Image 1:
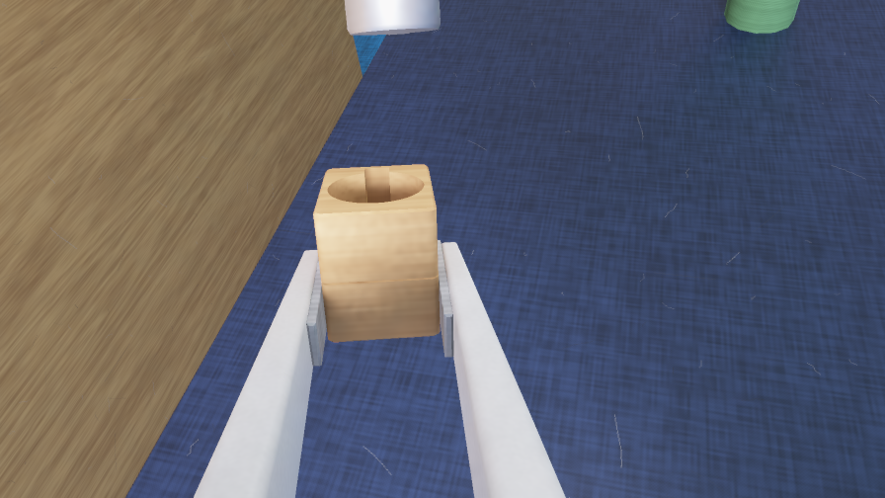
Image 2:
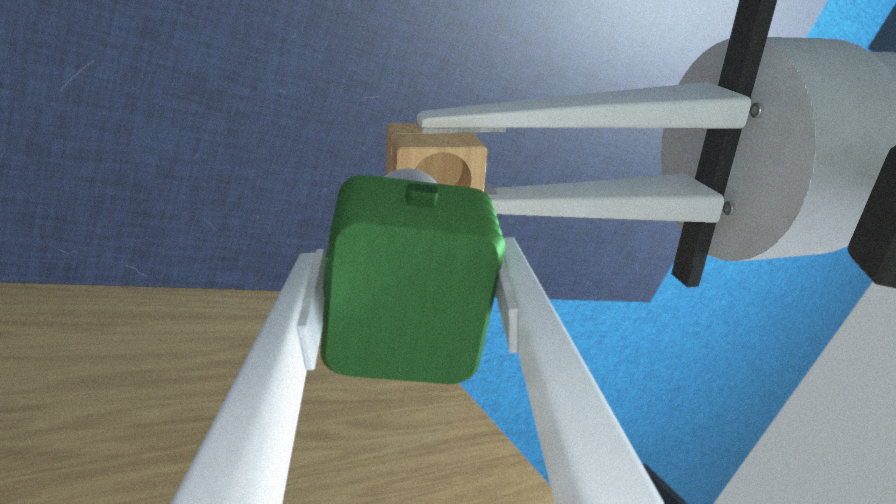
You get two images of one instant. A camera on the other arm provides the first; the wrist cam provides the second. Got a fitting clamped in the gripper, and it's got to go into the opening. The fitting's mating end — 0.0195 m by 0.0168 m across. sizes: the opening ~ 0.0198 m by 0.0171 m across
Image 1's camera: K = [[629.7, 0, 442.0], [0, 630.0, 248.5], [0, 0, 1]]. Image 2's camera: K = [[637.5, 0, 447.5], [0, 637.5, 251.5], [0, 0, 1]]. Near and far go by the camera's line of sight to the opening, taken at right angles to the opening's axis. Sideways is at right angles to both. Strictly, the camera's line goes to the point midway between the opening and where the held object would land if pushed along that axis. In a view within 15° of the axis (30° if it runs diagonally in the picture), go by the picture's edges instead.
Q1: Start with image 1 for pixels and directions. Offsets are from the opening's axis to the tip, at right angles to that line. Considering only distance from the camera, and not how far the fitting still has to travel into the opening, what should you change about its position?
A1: Move it closer to the camera

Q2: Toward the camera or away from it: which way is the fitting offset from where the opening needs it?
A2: Away

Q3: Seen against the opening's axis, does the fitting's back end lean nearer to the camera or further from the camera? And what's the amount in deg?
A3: 8 degrees further

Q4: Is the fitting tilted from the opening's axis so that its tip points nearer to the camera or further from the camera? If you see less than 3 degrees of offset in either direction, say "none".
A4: Nearer

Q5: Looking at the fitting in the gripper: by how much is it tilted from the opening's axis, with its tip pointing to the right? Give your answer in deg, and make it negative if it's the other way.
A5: 1

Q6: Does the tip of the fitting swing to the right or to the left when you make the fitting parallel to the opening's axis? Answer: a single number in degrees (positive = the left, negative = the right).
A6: 1

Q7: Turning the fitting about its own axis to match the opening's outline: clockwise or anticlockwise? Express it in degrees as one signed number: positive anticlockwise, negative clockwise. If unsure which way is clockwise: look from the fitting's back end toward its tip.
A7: 5
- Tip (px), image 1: (394, 31)
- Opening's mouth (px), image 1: (376, 186)
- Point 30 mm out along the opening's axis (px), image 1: (362, 5)
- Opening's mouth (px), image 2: (441, 181)
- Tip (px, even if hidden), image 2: (407, 200)
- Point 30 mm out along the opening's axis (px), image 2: (465, 226)
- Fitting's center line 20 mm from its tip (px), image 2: (408, 239)
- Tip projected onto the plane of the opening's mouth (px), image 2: (394, 165)
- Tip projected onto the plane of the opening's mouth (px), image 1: (401, 163)

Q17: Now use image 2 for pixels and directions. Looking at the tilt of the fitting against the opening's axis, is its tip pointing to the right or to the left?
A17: Right
